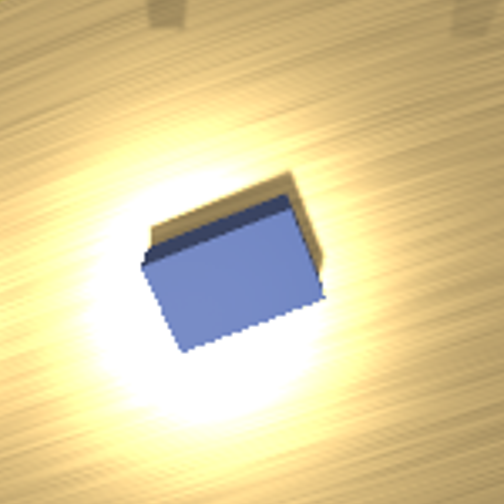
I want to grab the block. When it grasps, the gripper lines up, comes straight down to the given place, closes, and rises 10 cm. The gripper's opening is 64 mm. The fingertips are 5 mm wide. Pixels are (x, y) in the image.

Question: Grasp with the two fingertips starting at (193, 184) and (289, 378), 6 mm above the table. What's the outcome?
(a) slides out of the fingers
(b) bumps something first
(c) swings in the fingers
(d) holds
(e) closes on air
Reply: d
